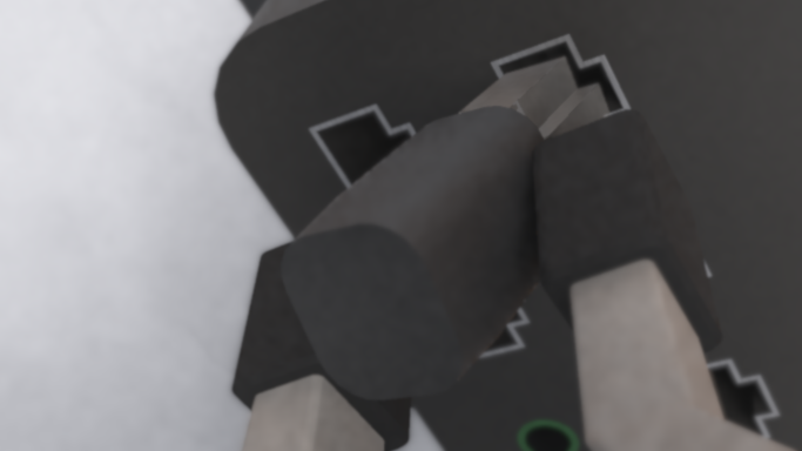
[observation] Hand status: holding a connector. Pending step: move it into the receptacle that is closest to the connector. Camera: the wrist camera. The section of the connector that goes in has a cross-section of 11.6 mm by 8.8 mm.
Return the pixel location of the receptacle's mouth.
(558, 103)

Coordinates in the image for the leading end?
(557, 119)

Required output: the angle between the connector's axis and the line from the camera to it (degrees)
31 deg

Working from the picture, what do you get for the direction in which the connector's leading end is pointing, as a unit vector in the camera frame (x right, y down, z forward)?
[0.42, -0.36, 0.83]

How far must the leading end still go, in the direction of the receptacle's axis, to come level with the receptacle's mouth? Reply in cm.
0.44 cm

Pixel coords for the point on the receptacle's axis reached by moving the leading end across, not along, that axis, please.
(553, 127)

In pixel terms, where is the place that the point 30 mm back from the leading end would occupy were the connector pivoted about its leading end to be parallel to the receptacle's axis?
(517, 343)

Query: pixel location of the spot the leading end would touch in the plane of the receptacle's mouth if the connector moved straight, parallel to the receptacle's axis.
(561, 95)

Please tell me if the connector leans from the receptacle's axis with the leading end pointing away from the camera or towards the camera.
away

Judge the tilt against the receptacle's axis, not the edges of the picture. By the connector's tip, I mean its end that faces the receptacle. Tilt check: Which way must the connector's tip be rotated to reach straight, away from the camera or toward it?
The tip must be rotated 7° toward the camera.

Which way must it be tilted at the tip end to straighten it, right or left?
left

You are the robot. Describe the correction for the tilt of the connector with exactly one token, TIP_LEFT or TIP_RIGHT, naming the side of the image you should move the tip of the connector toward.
TIP_LEFT

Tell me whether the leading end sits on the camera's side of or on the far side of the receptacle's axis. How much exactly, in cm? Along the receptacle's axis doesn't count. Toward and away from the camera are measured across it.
camera's side, 0.10 cm
